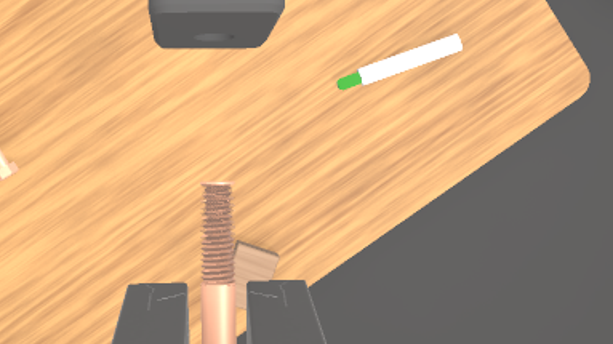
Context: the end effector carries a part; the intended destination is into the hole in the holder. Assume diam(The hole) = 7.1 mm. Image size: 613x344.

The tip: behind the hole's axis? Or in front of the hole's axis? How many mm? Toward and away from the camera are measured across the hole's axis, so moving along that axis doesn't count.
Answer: 5.0 mm in front
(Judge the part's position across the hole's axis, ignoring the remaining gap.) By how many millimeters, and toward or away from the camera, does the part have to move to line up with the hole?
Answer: 5.0 mm away from the camera.
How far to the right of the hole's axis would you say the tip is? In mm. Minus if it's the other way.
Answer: 0.0
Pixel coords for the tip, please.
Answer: [217, 181]
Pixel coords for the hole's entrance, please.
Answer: [213, 37]
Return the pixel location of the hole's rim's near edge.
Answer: [213, 33]
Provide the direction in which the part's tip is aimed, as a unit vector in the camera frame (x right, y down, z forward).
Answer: [-0.01, -1.00, 0.00]
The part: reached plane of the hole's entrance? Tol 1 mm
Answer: No
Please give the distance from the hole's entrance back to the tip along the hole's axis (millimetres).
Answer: 24.9
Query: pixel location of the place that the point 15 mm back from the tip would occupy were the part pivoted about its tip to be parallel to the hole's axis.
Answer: [219, 272]
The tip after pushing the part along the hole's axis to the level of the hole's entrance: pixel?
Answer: [214, 31]
